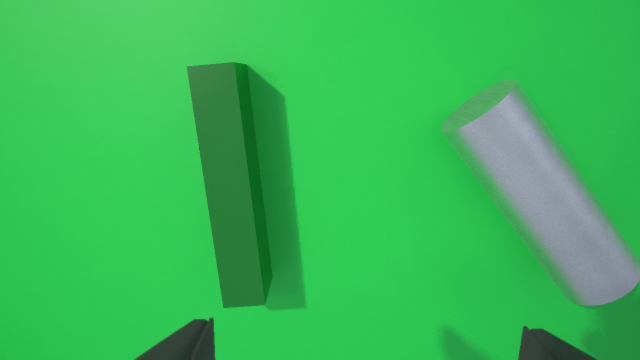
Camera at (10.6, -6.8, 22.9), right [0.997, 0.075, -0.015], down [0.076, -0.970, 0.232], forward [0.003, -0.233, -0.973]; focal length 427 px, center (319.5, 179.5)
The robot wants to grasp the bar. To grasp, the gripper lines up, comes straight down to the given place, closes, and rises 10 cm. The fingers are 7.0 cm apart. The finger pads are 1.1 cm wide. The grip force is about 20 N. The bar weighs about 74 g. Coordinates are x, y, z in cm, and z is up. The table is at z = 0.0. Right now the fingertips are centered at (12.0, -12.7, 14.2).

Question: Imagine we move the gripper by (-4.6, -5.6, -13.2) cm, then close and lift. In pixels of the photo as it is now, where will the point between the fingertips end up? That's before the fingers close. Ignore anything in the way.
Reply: (253, 283)

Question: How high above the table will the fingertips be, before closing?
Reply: 1.0 cm

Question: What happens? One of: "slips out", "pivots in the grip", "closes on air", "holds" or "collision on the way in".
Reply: holds
